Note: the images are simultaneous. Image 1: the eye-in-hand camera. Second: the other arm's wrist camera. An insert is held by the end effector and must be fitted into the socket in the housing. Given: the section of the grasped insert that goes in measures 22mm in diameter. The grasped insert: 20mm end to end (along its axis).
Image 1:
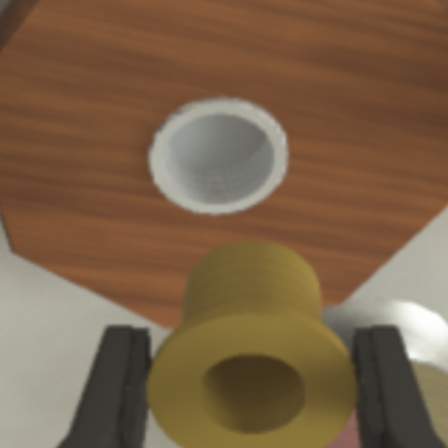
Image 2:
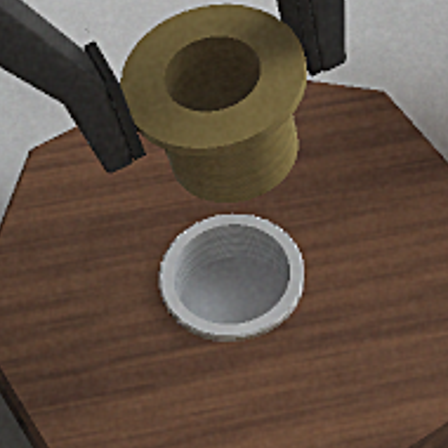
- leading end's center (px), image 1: (251, 294)
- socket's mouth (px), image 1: (218, 160)
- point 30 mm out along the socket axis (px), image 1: (227, 268)
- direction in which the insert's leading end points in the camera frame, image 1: [0.00, -0.42, 0.91]
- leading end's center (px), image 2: (234, 150)
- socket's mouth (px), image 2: (231, 273)
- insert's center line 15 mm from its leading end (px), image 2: (218, 94)
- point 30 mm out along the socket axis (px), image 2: (218, 182)
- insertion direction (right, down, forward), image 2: [0.00, 0.57, 0.82]
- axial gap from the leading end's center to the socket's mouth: 0.0367 m
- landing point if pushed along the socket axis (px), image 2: (247, 264)
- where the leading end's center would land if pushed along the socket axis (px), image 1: (236, 158)

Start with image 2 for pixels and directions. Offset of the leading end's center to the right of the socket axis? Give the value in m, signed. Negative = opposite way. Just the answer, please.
+0.0033

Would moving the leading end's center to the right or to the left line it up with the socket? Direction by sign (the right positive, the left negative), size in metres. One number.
-0.0033

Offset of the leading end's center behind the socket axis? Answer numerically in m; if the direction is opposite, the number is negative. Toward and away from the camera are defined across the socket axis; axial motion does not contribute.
+0.0016

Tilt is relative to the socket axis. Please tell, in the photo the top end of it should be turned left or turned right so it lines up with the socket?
right

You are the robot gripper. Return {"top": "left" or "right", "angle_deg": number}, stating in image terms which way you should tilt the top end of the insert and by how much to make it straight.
{"top": "right", "angle_deg": 5.5}
